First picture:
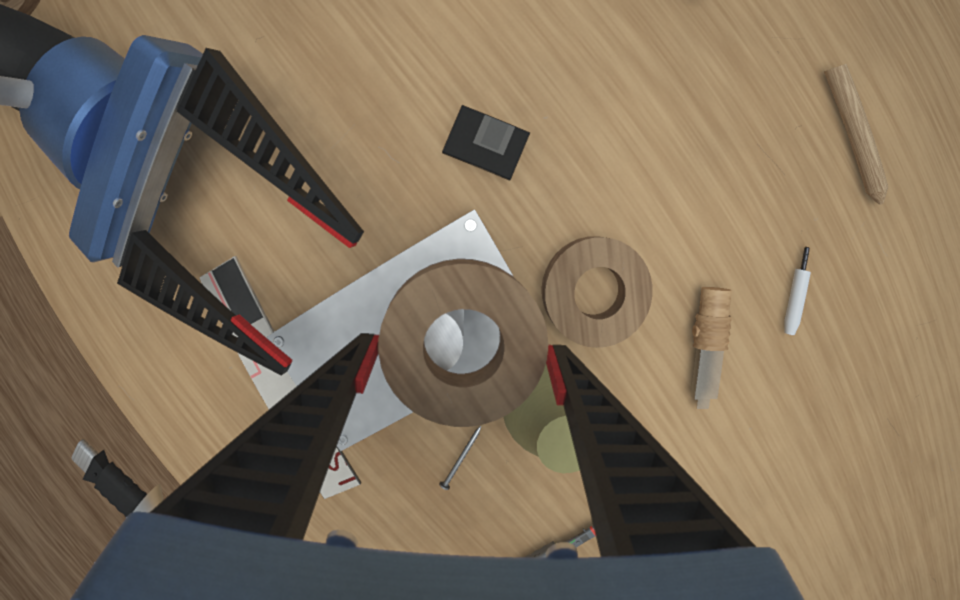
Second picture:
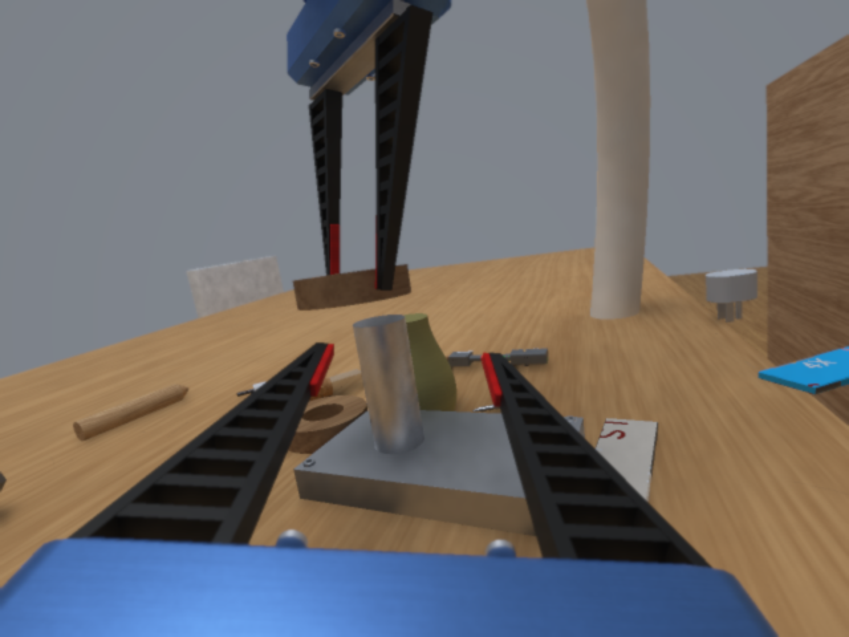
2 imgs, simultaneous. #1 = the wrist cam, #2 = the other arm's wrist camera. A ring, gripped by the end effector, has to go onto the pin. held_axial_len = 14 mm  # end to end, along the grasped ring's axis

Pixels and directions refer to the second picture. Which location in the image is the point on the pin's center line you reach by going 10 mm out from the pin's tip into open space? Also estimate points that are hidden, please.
(375, 300)
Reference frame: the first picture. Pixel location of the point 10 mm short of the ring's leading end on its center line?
(463, 345)
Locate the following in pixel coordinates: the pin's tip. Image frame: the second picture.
(378, 320)
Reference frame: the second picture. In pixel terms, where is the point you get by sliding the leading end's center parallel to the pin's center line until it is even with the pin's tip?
(359, 320)
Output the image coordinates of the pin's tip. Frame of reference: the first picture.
(428, 342)
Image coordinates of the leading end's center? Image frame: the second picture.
(355, 300)
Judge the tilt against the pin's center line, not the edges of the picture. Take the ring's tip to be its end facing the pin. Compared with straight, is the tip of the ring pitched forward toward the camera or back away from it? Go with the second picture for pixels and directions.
The tip is pitched forward toward the camera.
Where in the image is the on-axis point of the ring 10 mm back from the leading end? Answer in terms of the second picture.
(352, 280)
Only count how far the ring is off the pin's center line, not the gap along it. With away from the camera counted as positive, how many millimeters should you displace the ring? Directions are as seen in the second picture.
-9 mm
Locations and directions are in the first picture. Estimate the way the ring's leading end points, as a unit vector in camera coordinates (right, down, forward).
[-0.08, -0.21, 0.97]
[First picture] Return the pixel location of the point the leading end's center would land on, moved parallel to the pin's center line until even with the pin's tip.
(462, 331)
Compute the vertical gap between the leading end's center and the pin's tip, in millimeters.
10
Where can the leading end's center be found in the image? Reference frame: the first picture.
(461, 337)
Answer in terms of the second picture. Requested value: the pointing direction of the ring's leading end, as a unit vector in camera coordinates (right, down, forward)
[0.14, 0.98, 0.13]
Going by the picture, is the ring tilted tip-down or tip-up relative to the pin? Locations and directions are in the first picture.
tip-up
